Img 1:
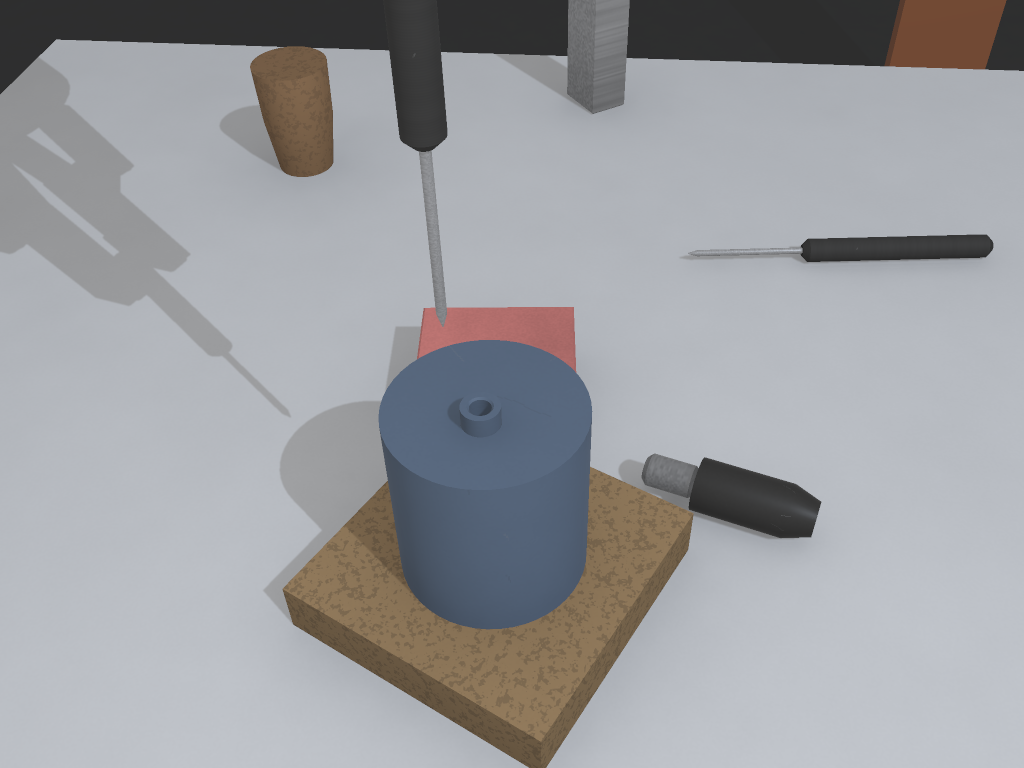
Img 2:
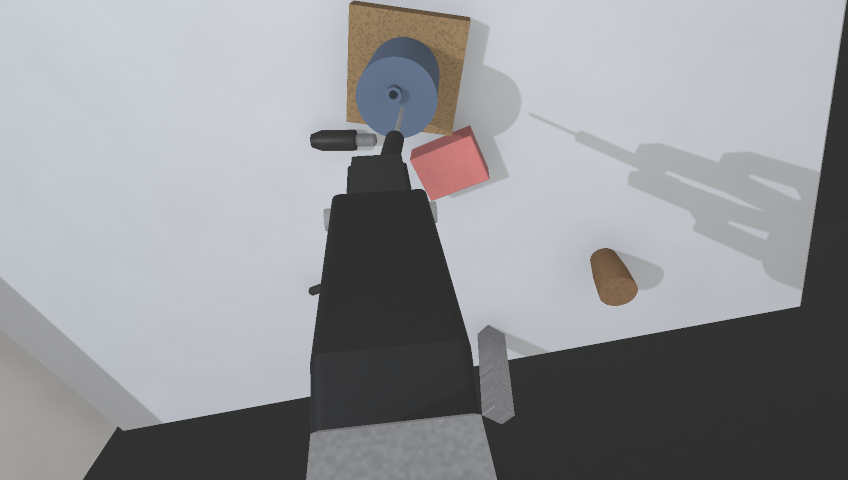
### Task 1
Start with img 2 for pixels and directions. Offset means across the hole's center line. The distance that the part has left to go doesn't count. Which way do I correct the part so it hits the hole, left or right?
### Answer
left

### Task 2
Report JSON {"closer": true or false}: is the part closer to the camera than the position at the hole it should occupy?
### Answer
{"closer": true}

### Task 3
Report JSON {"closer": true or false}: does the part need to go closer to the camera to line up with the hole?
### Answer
{"closer": false}
